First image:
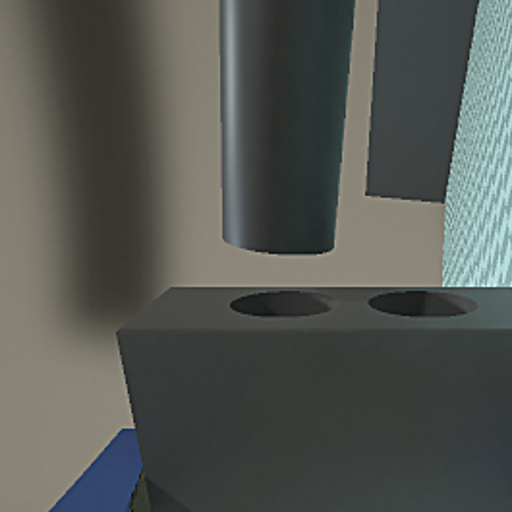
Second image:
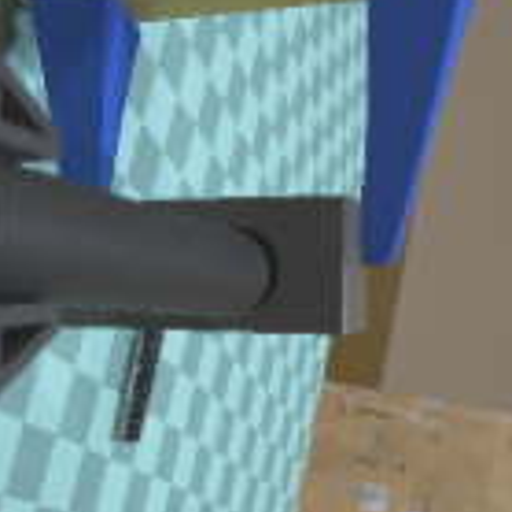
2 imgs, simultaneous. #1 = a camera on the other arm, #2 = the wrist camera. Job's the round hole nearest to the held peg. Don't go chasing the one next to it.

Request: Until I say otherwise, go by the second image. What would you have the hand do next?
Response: Tilt the held peg's rear end 6° to the right and 3° toward the bottom of the picture, pivoting on its tip. Shift the held peg 0.6 mm to the left and 0.9 mm toward the top of the picture. Then guide it straight in.
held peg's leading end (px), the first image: (278, 241)
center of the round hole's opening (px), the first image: (285, 303)
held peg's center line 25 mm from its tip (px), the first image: (285, 56)
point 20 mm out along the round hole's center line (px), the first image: (278, 172)
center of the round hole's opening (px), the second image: (236, 270)
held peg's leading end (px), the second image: (227, 273)
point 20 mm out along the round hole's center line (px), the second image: (211, 269)
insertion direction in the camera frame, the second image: [0.38, 0.01, 0.93]
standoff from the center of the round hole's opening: 9.9 mm
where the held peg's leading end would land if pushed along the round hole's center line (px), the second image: (238, 274)
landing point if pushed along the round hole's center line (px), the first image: (282, 302)
